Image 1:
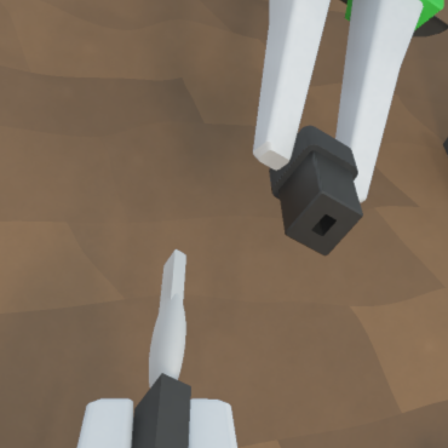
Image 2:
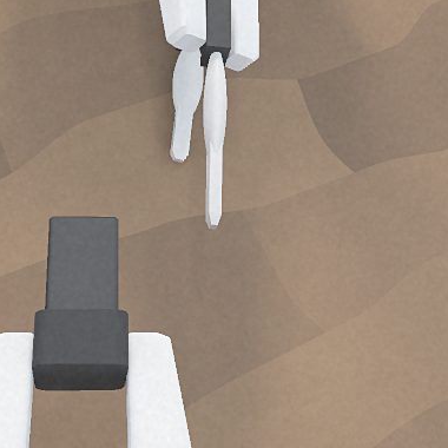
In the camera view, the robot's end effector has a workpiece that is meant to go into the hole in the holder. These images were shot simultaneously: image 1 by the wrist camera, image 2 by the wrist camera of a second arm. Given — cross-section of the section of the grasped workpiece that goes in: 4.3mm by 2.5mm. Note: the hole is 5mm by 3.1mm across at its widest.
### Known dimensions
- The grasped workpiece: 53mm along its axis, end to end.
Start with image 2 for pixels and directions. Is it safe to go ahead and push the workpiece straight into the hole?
Not yet. Swing the workpiece's rear end 4° left and 2° away from the camera, pivoting on its tip. Move the workpiece 23.1 mm left and 18.8 mm toward the camera. Then push it straight in.
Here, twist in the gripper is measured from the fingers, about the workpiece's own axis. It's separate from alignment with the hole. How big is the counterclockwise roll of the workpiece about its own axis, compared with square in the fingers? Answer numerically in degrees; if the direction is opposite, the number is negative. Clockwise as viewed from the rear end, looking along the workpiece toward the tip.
-29
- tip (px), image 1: (175, 254)
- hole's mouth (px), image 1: (324, 225)
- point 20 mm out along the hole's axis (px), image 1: (337, 290)
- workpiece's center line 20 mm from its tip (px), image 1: (169, 320)
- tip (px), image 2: (213, 226)
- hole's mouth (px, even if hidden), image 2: (83, 231)
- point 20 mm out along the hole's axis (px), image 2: (86, 127)
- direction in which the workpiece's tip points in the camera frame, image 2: [-0.04, 0.87, -0.49]
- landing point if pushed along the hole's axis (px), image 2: (215, 268)
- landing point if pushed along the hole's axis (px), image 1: (176, 228)
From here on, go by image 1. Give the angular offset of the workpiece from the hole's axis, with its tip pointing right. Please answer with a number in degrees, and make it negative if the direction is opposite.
1
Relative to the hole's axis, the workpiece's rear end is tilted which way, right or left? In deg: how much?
1° left
